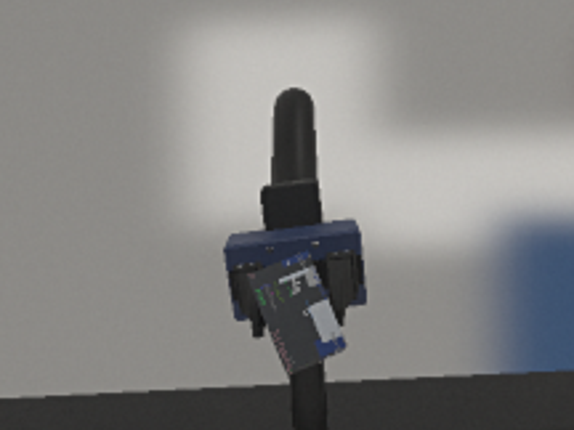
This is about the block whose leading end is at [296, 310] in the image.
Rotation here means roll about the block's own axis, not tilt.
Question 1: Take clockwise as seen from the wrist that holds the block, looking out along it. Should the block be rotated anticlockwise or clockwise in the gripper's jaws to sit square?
Anticlockwise

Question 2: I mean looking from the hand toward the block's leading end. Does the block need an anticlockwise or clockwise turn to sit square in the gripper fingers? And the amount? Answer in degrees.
Anticlockwise, 15°

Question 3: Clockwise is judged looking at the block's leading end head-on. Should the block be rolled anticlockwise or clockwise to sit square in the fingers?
Clockwise

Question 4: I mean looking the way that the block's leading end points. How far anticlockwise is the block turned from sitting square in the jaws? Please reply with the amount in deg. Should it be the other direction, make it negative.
-15
